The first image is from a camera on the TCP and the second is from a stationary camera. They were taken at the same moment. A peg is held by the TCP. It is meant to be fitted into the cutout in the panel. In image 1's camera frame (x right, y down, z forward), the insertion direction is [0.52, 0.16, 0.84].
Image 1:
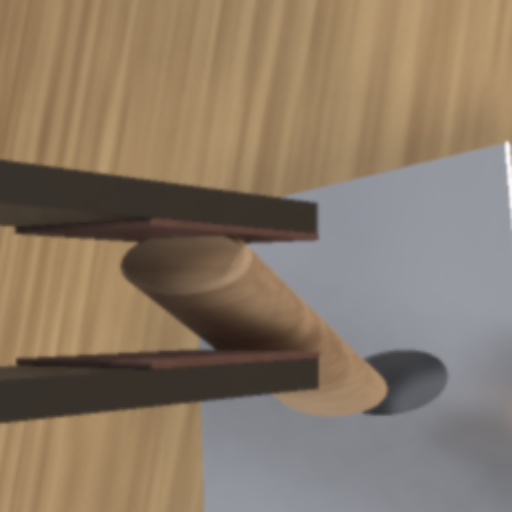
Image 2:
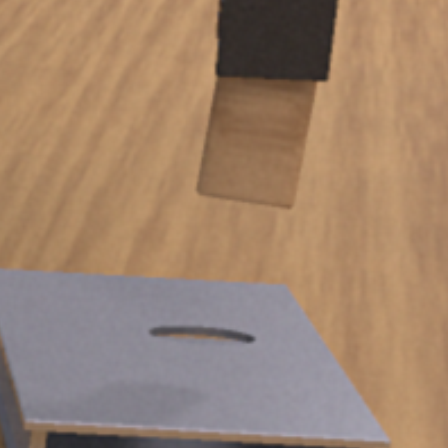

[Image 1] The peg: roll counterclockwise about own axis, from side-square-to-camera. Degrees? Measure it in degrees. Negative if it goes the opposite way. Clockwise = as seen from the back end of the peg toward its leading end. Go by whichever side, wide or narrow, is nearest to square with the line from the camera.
34
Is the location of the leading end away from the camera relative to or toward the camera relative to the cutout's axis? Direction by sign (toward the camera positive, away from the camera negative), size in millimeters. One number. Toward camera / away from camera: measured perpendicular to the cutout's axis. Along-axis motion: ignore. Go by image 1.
6
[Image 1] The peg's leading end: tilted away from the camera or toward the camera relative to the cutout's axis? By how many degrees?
0°
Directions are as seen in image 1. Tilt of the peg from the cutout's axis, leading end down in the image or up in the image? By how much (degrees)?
14° down
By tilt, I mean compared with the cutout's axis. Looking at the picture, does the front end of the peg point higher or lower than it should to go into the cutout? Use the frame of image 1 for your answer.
lower
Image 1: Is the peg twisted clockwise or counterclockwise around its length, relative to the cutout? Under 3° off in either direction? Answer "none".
Clockwise
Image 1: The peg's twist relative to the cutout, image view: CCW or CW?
CW
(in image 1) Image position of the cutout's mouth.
(391, 382)
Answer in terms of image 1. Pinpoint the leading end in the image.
(331, 390)
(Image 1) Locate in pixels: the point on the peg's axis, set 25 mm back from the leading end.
(266, 333)
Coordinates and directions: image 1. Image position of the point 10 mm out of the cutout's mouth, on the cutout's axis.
(368, 375)
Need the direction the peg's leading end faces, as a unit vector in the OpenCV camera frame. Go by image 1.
[0.44, 0.39, 0.81]
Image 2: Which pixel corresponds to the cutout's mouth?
(201, 335)
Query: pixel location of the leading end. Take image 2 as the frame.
(244, 201)
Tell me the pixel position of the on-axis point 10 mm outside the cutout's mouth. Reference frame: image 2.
(207, 292)
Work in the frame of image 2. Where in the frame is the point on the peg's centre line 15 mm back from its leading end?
(257, 131)
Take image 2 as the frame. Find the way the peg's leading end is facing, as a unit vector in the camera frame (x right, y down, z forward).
[-0.14, 0.97, 0.21]
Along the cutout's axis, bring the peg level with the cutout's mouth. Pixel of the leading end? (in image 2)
(223, 345)
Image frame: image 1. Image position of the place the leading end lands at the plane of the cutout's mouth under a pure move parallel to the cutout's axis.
(410, 411)
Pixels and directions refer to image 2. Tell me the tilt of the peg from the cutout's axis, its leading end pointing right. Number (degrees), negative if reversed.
-2
